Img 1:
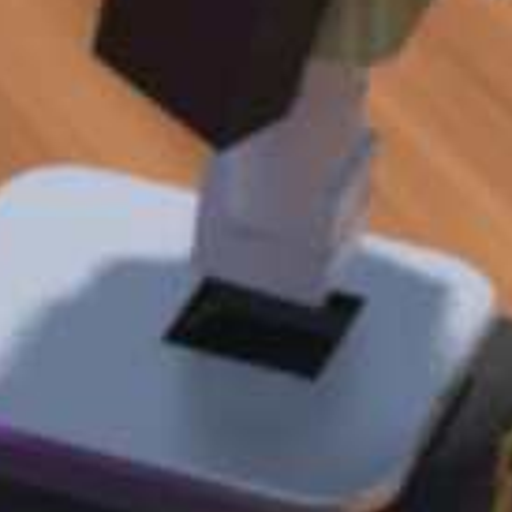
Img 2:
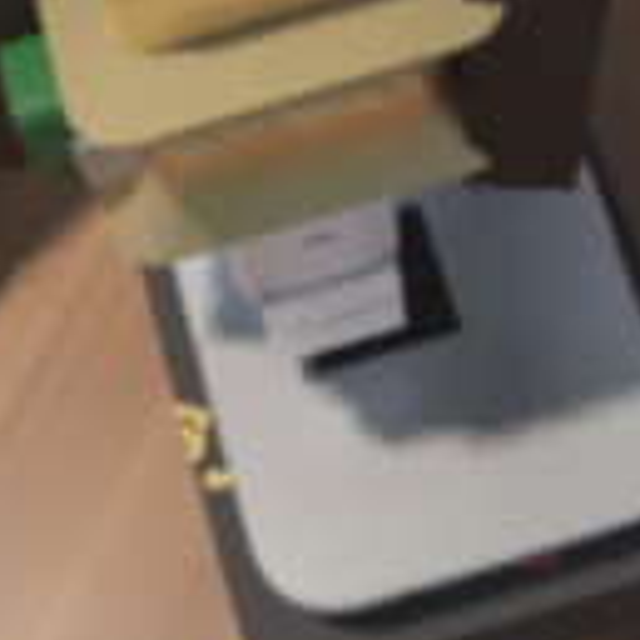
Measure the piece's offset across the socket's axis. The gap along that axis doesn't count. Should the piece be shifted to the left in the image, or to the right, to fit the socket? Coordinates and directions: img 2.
It should be shifted to the right.

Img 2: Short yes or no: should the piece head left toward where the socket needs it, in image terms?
No

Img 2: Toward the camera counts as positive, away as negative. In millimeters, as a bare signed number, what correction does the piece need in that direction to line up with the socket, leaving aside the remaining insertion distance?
-1.0

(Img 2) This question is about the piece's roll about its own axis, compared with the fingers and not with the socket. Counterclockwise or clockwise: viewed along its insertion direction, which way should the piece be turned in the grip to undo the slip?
It should be turned clockwise in the grip.

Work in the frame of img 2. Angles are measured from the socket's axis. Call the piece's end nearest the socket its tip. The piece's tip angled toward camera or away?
toward

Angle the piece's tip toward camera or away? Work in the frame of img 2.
away
